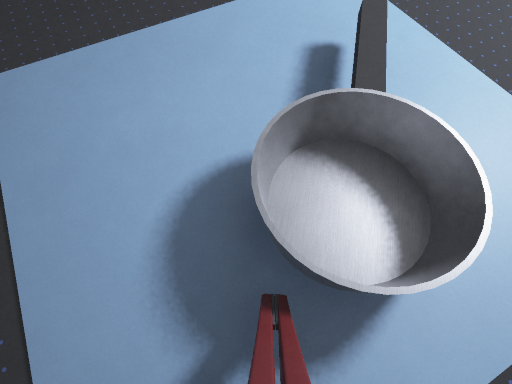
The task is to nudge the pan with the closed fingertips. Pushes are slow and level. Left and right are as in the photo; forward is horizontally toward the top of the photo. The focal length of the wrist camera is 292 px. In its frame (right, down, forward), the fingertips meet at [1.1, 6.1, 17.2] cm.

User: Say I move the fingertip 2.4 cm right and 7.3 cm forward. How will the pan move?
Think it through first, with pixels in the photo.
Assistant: The push goes from [274, 296] to [305, 187].
In the photo, it goes mostly up.
The center of mass is at [354, 182].
The push's line passes left of the center of mass.
Pushing up, left of the center of mass, turns it clockwise.
Answer: It slides, and turns clockwise by about 20° (seen from above).
